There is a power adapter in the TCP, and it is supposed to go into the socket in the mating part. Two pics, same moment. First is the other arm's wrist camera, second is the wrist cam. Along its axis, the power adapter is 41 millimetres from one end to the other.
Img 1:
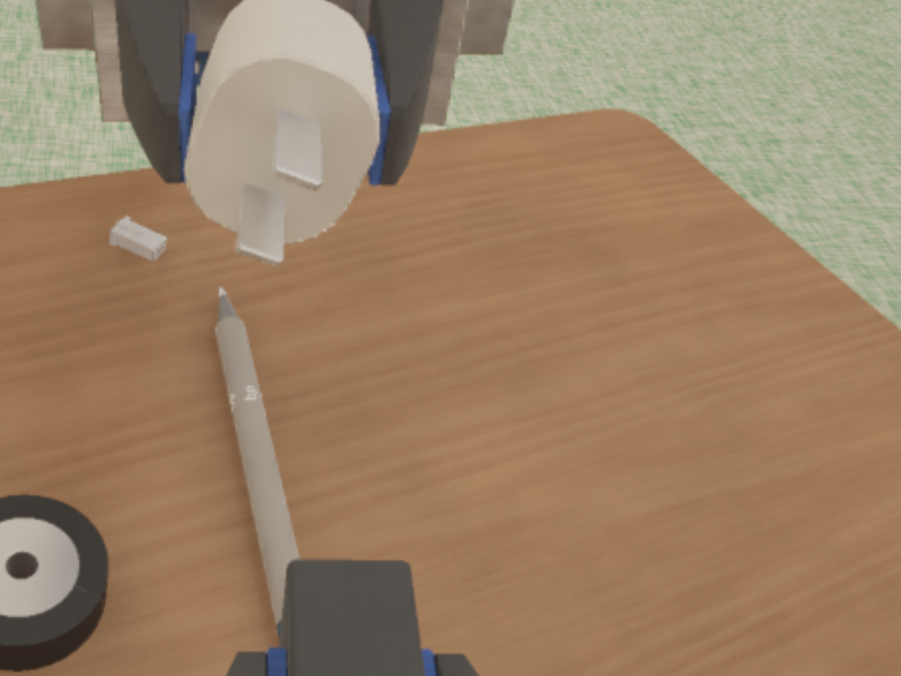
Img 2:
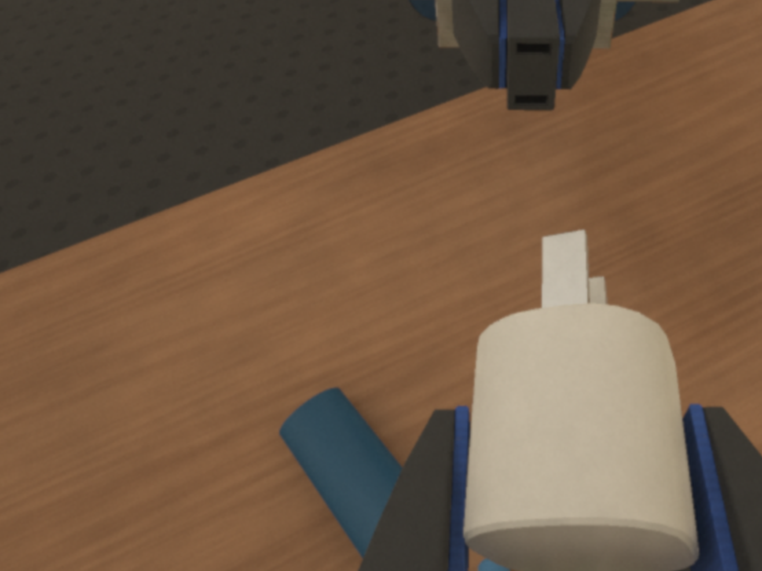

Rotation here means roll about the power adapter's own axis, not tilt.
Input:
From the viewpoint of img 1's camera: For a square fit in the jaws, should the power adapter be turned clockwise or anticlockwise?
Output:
Anticlockwise
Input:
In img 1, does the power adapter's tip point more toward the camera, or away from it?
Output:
Toward
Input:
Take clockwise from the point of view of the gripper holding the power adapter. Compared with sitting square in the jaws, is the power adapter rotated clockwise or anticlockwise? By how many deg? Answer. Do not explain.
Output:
Anticlockwise, 20 degrees
